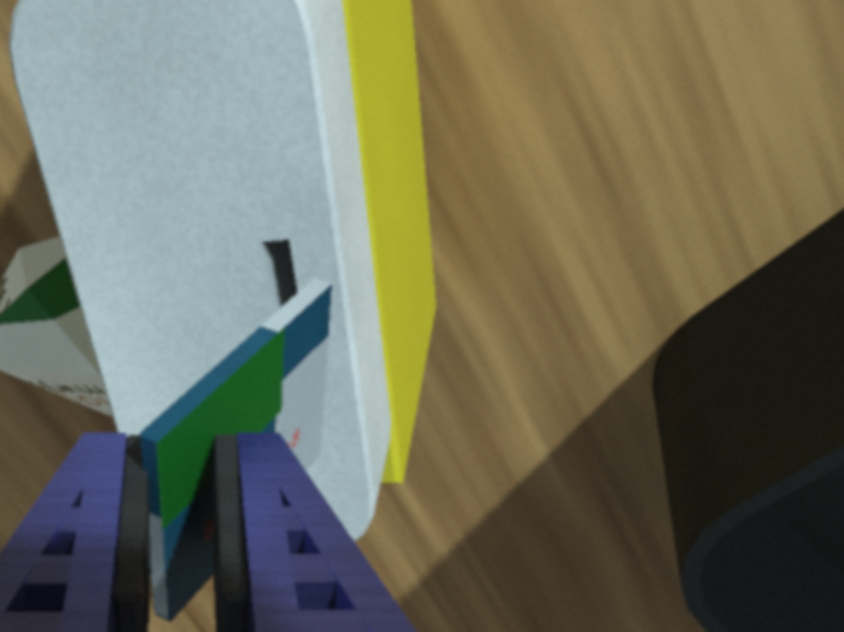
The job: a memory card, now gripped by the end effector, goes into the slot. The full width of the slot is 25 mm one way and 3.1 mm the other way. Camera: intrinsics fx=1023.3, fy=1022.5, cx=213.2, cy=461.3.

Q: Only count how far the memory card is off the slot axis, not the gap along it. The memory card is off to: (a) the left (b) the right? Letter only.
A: b

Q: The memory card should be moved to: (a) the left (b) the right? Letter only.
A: a

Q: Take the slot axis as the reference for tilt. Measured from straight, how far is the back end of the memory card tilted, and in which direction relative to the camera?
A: 8°, away from the camera

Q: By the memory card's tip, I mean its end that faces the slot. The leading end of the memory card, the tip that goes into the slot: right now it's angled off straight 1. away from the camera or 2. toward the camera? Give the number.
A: 2

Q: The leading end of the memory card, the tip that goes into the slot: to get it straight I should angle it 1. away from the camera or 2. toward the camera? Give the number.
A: 1

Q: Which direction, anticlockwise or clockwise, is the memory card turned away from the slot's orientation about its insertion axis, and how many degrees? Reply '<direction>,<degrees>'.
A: clockwise,12

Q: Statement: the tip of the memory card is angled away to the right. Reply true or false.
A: true

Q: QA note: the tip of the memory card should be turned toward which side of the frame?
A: Left

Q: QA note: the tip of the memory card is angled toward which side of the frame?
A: Right
